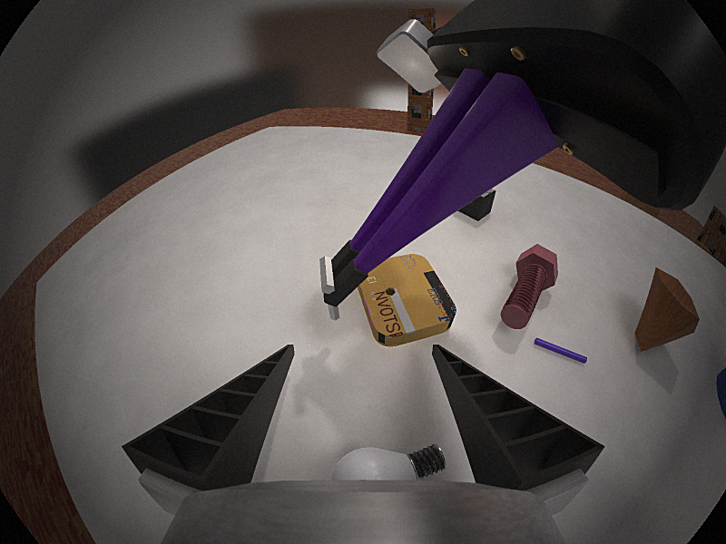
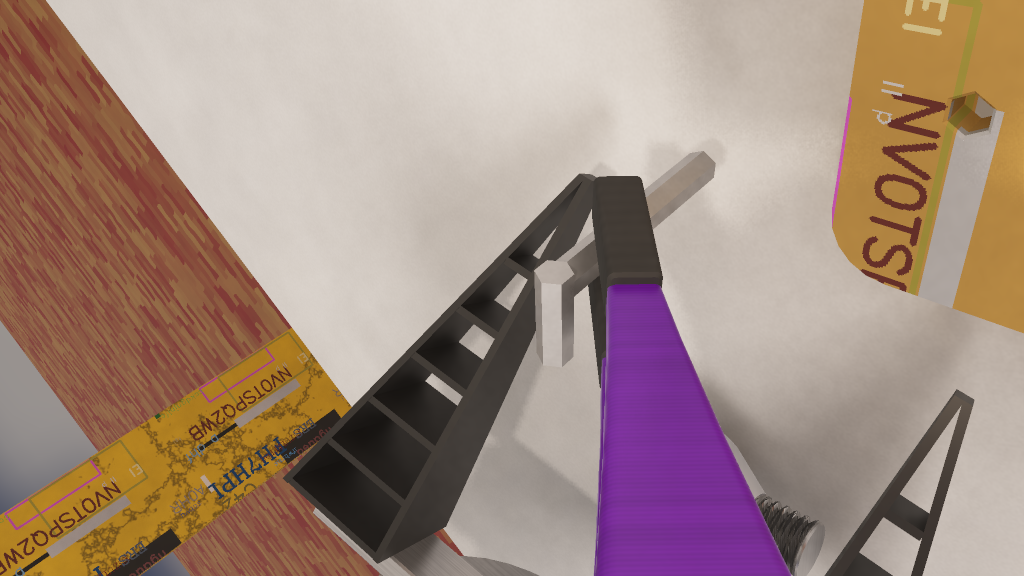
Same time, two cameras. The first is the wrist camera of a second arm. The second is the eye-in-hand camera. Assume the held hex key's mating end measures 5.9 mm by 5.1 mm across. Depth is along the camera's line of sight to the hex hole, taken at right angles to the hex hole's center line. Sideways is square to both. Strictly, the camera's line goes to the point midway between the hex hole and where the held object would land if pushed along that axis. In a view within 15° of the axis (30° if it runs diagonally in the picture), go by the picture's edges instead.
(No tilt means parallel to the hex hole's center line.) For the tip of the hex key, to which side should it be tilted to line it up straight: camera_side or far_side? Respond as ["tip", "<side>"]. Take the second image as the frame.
["tip", "far_side"]
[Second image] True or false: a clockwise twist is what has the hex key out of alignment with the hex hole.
True
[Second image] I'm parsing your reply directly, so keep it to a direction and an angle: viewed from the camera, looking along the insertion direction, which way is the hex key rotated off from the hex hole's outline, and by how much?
clockwise 5°
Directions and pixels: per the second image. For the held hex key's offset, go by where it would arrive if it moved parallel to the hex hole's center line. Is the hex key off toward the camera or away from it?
away
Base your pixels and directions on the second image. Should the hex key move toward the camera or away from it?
toward
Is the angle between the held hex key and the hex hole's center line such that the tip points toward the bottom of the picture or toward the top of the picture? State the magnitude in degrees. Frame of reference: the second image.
up, 1°
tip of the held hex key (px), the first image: (335, 316)
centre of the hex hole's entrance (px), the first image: (390, 291)
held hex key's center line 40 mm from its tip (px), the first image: (326, 266)
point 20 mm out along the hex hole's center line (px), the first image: (391, 268)
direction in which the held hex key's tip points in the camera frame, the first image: [0.02, 0.69, 0.72]
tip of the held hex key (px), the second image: (703, 164)
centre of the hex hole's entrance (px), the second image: (968, 116)
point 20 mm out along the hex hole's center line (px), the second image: (911, 174)
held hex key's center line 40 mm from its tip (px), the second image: (556, 285)
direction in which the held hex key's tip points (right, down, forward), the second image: [0.66, -0.52, 0.55]
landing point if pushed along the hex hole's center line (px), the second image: (725, 147)
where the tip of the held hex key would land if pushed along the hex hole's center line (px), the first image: (336, 324)
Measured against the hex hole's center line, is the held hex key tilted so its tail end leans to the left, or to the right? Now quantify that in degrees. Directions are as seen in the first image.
right, 1°
